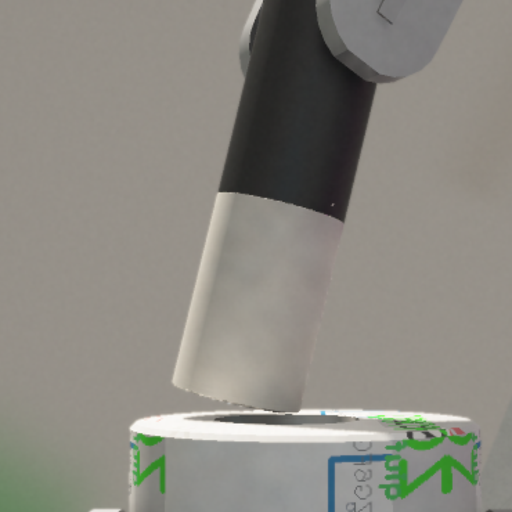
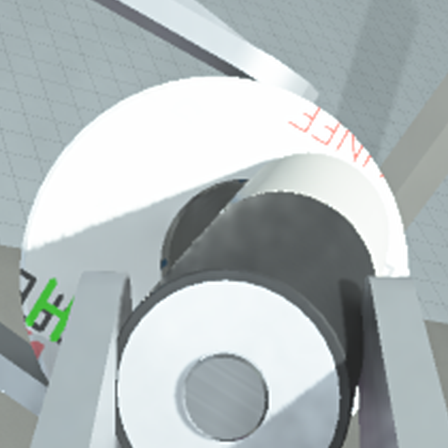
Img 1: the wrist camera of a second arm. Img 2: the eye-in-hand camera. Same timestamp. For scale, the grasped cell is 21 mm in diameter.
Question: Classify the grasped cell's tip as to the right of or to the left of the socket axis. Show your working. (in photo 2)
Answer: Tip at (310, 230), socket at (244, 264)
Gap along the axis ≈ 2.9 mm
Pushed straight in, it lands at (309, 230)
Its miss has a component of 65.2 px to the right
Scale that way ≈ 7.44 px/mm
Offset = 65.2 / 7.44 = 8.8 mm
Answer: Right

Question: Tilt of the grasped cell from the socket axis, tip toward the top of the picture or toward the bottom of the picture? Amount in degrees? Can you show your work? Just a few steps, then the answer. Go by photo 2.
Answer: Tip at (310, 230)
50 mm back along its center line: (259, 330)
If it were straight, that would be at (336, 236)
The difference has a component of 94.2 px toward the bottom of the picture
At about 10.5 px/mm, that's 94.2 / 10.5 = 9.0 mm
Its tail end leans asin(9.0 / 50) = 10° that way, so its tip points toward the top of the picture
Answer: Up, 10°

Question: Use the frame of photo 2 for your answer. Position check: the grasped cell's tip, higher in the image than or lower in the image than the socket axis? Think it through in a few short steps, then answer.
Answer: Tip at (310, 230), socket at (244, 264)
Gap along the axis ≈ 2.9 mm
Pushed straight in, it lands at (309, 230)
Its miss has a component of 33.8 px toward the top of the picture
Scale that way ≈ 7.62 px/mm
Offset = 33.8 / 7.62 = 4.4 mm
Answer: Higher

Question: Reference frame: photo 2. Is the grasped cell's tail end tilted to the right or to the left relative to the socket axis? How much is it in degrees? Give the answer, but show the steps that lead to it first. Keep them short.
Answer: Tip at (310, 230)
50 mm back along its center line: (259, 330)
If it were straight, that would be at (336, 236)
The difference has a component of 77.2 px to the left
At about 10.2 px/mm, that's 77.2 / 10.2 = 7.6 mm
Its tail end leans asin(7.6 / 50) = 9° that way, so its tip points to the right
Answer: Left, 9°
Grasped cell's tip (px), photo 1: (235, 398)
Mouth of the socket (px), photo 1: (286, 418)
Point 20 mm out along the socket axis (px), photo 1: (286, 289)
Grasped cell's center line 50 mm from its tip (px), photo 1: (307, 97)
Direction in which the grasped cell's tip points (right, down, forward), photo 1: [-0.23, 0.97, -0.03]
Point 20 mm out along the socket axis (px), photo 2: (245, 270)
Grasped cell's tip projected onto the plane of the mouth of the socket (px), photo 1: (235, 416)

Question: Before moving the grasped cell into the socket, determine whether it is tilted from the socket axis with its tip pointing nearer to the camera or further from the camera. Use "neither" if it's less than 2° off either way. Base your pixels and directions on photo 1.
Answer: Further

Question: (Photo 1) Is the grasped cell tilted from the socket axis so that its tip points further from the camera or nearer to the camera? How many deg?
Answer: Further, 3°
